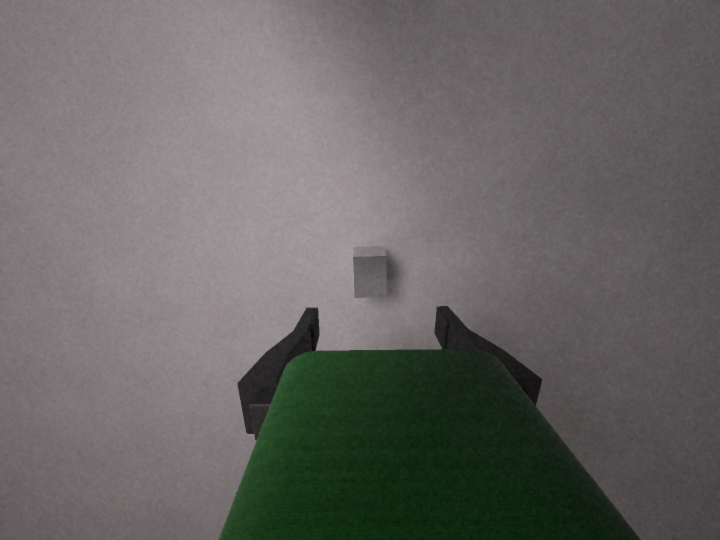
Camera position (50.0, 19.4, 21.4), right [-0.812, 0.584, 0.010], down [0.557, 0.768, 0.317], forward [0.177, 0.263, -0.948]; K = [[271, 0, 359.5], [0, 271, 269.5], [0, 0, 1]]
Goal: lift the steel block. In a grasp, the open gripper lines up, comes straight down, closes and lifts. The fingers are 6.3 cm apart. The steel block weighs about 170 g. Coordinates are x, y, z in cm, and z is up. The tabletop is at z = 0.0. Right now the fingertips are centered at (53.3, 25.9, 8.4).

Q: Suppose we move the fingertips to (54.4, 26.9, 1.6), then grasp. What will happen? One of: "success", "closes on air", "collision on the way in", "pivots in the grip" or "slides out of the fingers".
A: success

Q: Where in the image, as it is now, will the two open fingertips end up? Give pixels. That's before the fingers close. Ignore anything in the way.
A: (328, 294) and (407, 293)

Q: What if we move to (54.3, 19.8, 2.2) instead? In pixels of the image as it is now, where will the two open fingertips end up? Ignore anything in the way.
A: (265, 221) and (355, 221)

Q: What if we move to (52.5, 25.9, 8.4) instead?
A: (330, 313) and (448, 311)

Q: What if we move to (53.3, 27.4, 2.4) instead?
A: (342, 297) and (424, 296)

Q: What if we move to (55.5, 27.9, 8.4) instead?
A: (310, 365) and (420, 364)
